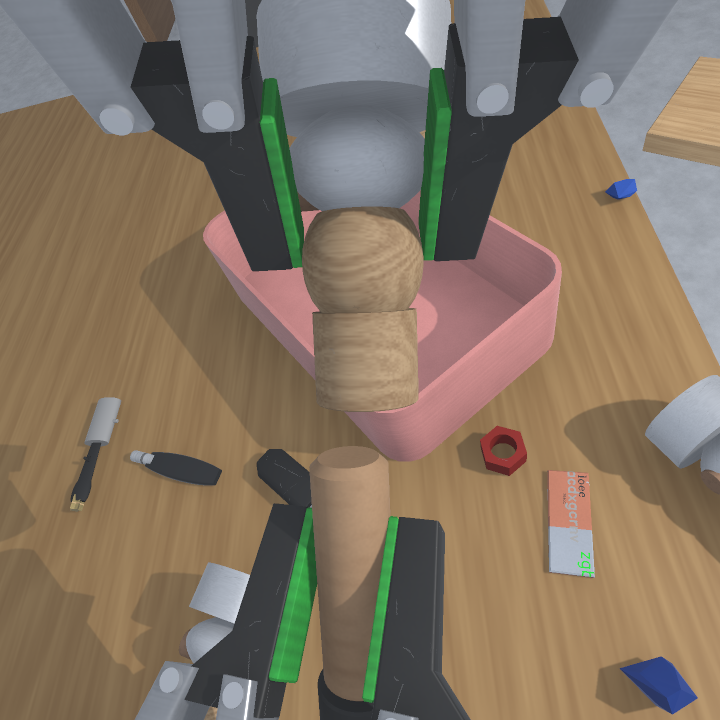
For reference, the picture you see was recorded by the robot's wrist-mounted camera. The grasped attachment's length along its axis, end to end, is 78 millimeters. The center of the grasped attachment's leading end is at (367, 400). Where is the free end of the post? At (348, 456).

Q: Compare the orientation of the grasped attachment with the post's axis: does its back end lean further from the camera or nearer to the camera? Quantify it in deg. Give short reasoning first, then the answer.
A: If it were straight, the grasped attachment would be seen about 75° from end-on
It's seen about 78° from end-on
Its back end leans 78 - 75 = 3° further from the camera, so its leading end points nearer to the camera
Answer: further, 3°

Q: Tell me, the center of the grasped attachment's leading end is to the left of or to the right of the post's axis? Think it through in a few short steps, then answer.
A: Leading end at (367, 400), post at (348, 456)
Gap along the axis ≈ 12.9 mm
Pushed straight on, it lands at (370, 455)
Its miss has a component of 21.9 px to the right
Scale that way ≈ 4.44 px/mm
Offset = 21.9 / 4.44 = 4.9 mm
Answer: right

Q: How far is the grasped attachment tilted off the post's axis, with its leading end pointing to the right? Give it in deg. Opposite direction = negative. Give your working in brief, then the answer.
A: Leading end at (367, 400)
50 mm back along its center line: (359, 165)
If it were straight, that would be at (356, 163)
The difference has a component of 3.0 px to the right
At about 4.85 px/mm, that's 3.0 / 4.85 = 0.6 mm
Its back end leans asin(0.6 / 50) = 1° that way, so its leading end points to the left
Answer: -1

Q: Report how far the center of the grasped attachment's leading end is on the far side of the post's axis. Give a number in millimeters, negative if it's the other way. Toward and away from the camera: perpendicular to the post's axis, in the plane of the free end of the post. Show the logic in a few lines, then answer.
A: Leading end at (367, 400), post at (348, 456)
Gap along the axis ≈ 12.9 mm
Pushed straight on, it lands at (370, 455)
Its miss has a component of 0.3 px nearer to the camera
Scale that way ≈ 1.6 px/mm
Offset = 0.3 / 1.6 = 0.2 mm
Answer: -0.2

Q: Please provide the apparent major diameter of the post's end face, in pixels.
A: 62 px

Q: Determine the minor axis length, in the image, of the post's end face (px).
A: 22 px

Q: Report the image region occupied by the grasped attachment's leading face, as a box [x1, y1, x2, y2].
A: [316, 390, 418, 412]

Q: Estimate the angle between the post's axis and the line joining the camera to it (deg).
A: 69°

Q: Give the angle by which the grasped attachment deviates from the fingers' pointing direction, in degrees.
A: 52°

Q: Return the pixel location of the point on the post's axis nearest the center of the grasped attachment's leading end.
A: (345, 401)
